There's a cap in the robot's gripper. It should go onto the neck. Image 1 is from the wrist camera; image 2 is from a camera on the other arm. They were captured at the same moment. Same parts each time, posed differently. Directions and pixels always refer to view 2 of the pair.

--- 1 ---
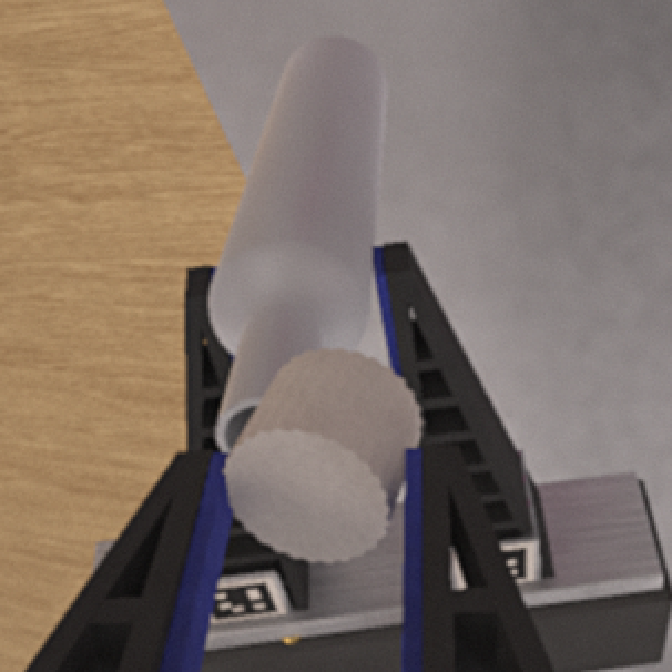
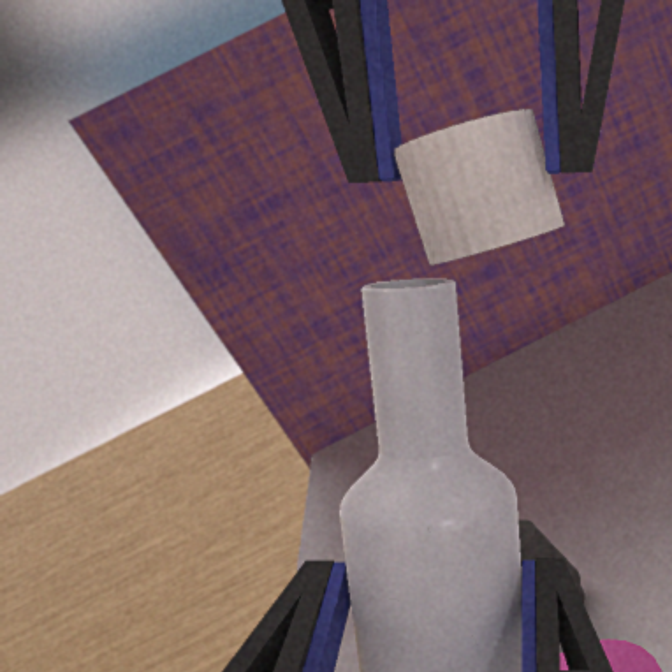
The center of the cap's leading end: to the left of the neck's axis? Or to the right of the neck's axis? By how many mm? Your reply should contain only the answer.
11 mm right

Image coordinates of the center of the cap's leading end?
[497, 244]

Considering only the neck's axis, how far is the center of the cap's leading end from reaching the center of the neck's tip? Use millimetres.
4 mm

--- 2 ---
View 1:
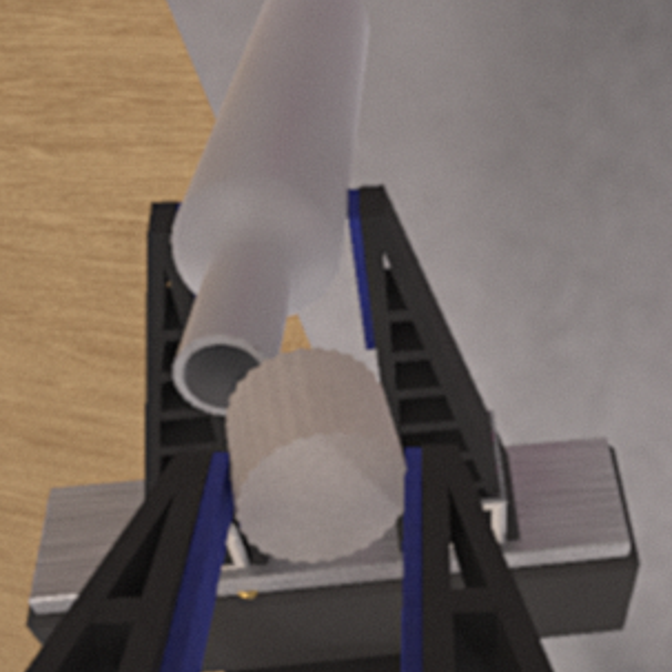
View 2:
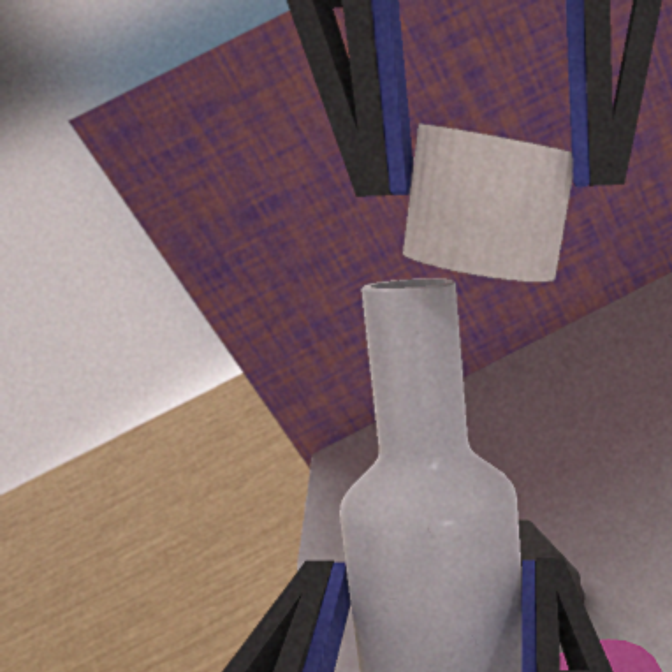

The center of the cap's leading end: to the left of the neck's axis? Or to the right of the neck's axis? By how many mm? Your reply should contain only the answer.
8 mm right

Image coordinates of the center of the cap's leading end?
[479, 265]

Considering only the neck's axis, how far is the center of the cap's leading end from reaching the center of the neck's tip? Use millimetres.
2 mm
